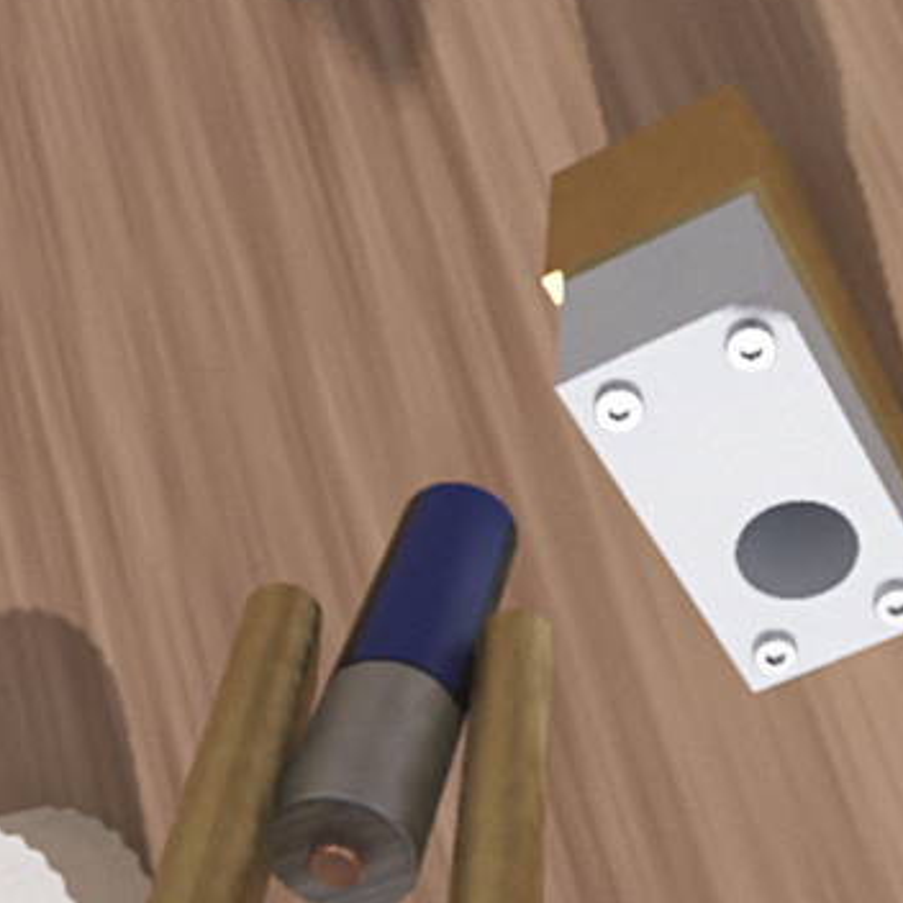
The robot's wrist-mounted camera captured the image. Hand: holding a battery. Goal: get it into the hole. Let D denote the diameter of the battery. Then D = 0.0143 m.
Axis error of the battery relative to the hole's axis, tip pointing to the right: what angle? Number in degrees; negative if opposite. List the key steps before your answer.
Tip at (460, 530)
50 mm back along its center line: (338, 858)
If it were straight, that would be at (411, 878)
The difference has a component of 70.4 px to the left
At about 11.41 px/mm, that's 70.4 / 11.41 = 6.2 mm
Its rear end leans asin(6.2 / 50) = 7° that way, so its tip points to the right
Answer: 7
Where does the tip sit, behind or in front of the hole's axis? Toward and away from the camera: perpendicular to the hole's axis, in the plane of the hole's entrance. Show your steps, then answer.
Tip at (460, 530), hole at (797, 551)
Gap along the axis ≈ 6.0 mm
Pushed straight in, it lands at (464, 500)
Its miss has a component of 62.4 px toward the viewer
Scale that way ≈ 6.5 px/mm
Offset = 62.4 / 6.5 = 9.6 mm
Answer: In front
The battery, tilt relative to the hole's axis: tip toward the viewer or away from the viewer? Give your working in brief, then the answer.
Tip at (460, 530)
50 mm back along its center line: (338, 858)
If it were straight, that would be at (411, 878)
The difference has a component of 18.5 px toward the viewer
At about 8.03 px/mm, that's 18.5 / 8.03 = 2.3 mm
Its rear end leans asin(2.3 / 50) = 3° that way, so its tip points away from the viewer
Answer: Away
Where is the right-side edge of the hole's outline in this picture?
(860, 548)
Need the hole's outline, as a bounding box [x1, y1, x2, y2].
[734, 499, 860, 600]
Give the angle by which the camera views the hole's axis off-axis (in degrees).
39
